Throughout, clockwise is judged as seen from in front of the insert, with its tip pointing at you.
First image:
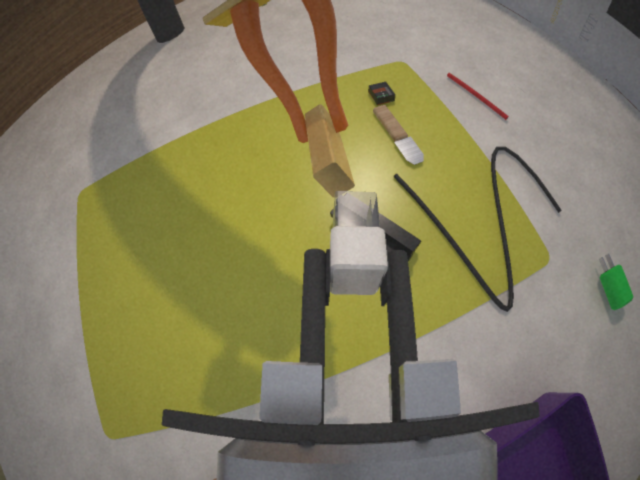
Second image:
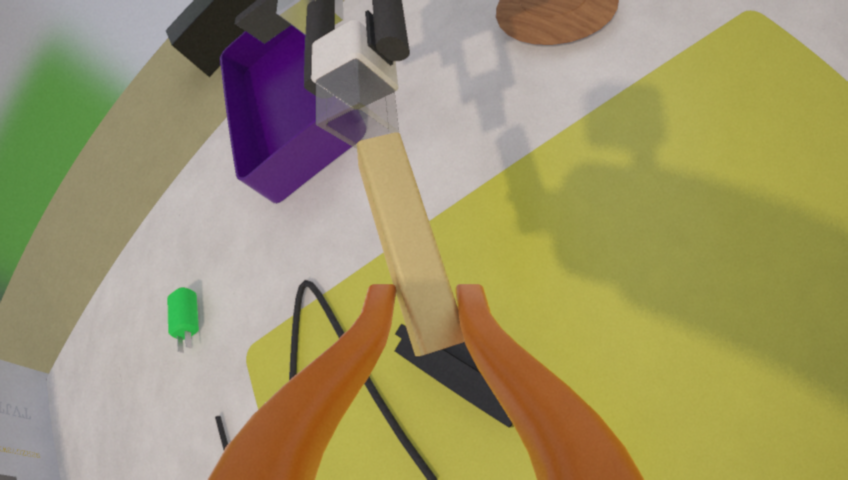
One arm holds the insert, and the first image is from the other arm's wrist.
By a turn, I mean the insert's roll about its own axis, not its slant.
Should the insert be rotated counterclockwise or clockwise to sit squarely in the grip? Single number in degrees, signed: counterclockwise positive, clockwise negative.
-7
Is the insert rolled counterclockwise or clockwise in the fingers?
Counterclockwise
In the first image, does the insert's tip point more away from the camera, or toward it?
Toward
